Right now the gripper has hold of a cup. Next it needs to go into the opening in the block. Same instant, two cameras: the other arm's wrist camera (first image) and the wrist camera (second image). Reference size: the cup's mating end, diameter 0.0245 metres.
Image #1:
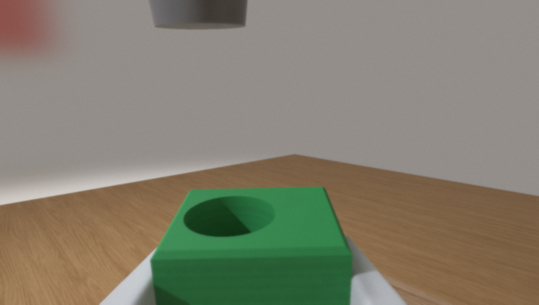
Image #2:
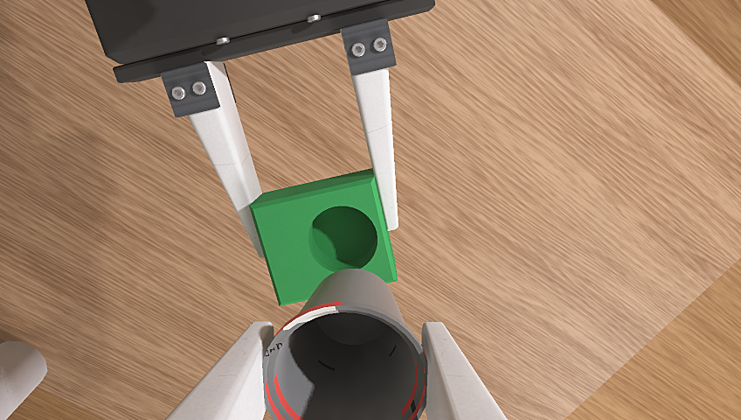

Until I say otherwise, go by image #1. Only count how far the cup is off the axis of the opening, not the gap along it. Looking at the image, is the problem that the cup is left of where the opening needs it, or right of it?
It's left of it.
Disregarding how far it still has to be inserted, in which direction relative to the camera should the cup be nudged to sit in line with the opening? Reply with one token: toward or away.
toward
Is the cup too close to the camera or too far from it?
Too far
